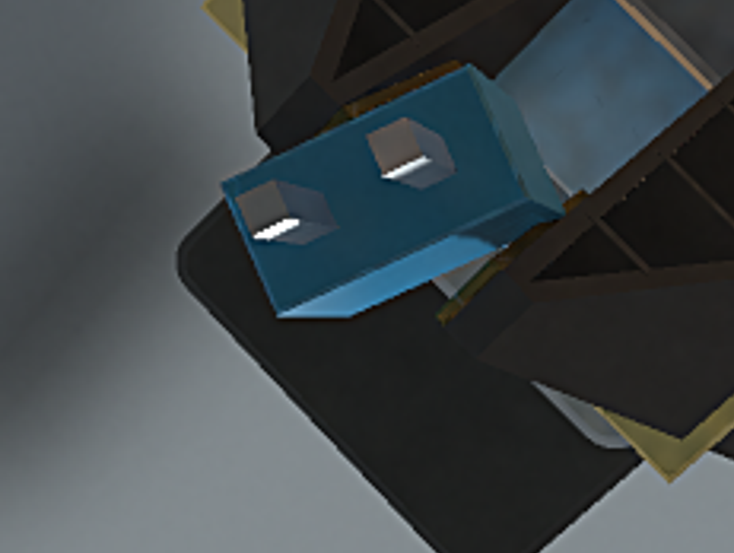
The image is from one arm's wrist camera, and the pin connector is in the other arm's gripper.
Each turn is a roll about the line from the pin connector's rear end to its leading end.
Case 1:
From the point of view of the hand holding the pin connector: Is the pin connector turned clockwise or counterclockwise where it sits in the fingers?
Counterclockwise
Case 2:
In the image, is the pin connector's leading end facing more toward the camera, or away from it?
Toward
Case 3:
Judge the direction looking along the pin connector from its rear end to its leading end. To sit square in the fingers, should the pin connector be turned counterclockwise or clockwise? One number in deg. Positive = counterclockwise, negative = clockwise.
-20
